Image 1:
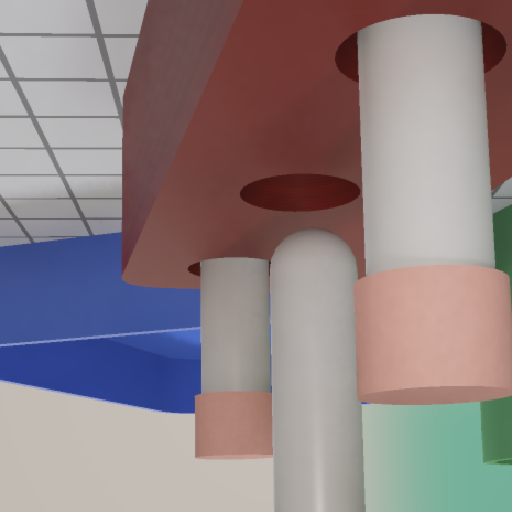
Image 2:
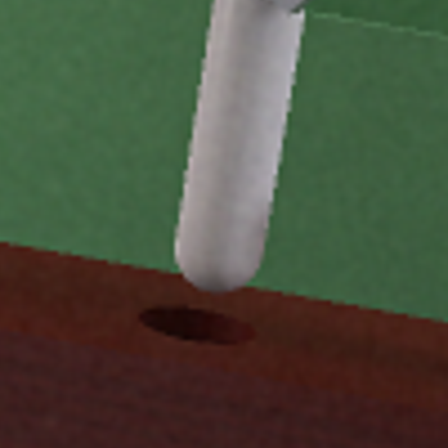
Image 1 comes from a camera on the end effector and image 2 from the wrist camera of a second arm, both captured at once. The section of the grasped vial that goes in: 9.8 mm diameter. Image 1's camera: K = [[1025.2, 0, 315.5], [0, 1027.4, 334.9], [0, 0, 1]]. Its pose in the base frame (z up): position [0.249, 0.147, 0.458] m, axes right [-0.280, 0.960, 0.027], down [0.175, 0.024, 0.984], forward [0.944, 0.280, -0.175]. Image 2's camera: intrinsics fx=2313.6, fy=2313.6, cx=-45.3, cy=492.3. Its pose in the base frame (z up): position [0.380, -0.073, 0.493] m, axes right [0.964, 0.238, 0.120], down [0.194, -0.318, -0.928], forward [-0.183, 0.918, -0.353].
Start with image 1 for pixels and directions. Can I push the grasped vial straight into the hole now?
Yes. It's lined up and straight, so guide it straight in.
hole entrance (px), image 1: x=300, y=193
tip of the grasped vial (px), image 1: x=312, y=229
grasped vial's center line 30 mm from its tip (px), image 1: x=319, y=501
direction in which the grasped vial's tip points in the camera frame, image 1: [-0.03, -0.98, 0.17]
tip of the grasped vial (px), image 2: x=212, y=290
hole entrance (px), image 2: x=197, y=325
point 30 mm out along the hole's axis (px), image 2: x=241, y=58
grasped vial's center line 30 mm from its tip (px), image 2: x=256, y=22
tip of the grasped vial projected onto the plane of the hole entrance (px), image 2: x=206, y=323
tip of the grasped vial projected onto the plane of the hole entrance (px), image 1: x=311, y=196
